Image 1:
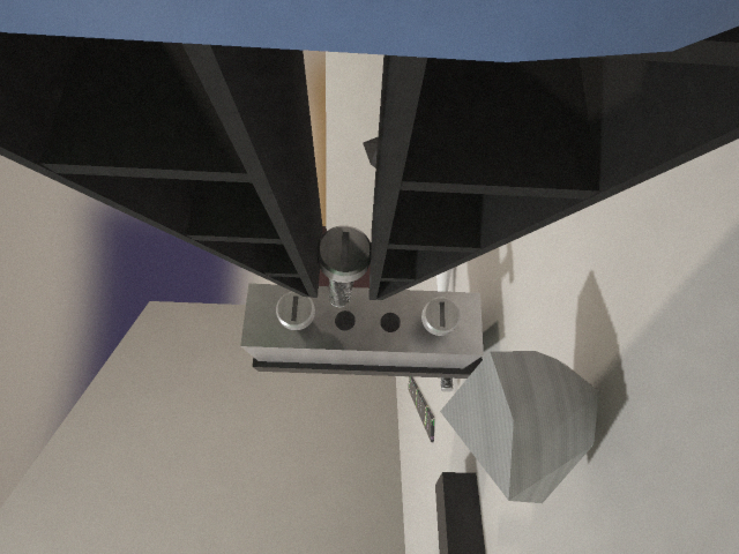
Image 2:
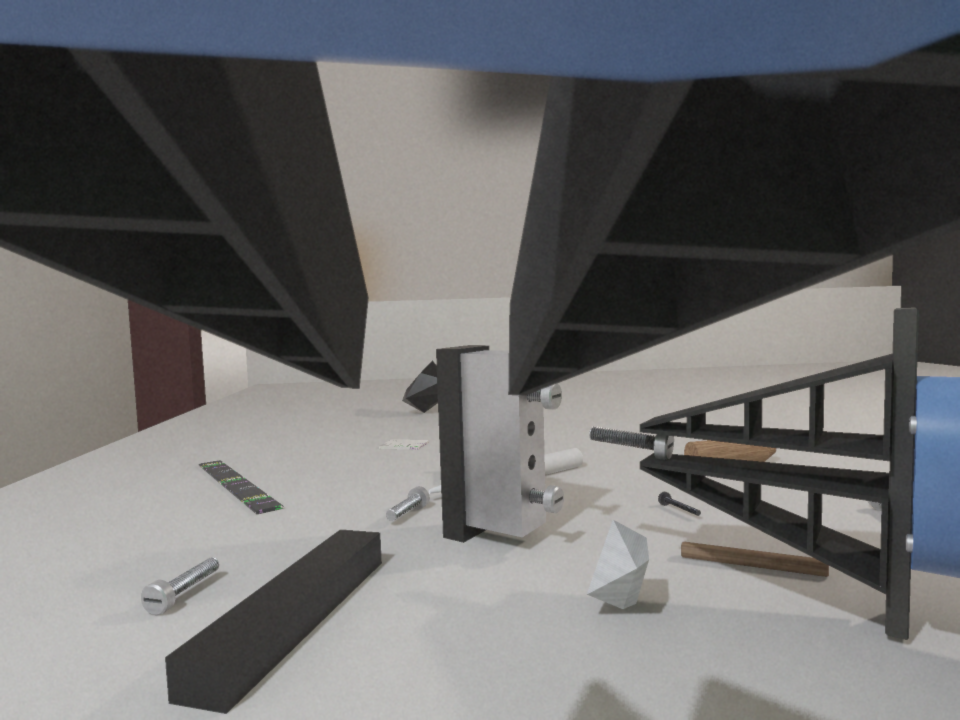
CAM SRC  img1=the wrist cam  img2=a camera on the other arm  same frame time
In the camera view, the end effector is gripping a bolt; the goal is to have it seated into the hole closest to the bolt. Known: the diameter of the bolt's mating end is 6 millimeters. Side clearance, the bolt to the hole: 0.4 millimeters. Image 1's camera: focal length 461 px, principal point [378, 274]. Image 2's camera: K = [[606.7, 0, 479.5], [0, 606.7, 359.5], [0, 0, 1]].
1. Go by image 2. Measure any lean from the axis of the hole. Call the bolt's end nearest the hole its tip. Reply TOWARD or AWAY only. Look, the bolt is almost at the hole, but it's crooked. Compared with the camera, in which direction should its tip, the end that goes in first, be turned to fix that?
AWAY
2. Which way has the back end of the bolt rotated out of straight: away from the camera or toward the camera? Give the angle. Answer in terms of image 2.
Away from the camera, 2°
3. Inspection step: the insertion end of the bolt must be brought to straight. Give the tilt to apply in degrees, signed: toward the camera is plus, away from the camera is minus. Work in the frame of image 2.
-2°
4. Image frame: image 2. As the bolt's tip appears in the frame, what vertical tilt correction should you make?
Tip tilted down
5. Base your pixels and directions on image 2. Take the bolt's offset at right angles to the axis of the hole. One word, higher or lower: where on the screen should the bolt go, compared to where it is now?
lower
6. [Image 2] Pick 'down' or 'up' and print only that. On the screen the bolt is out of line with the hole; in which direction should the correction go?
down
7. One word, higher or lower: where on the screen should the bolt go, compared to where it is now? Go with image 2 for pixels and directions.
lower
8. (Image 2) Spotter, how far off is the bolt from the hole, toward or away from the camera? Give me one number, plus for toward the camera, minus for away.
+1.0 mm
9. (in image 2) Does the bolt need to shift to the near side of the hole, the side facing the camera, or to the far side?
far
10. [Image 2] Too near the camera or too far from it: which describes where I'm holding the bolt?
Too near the camera.
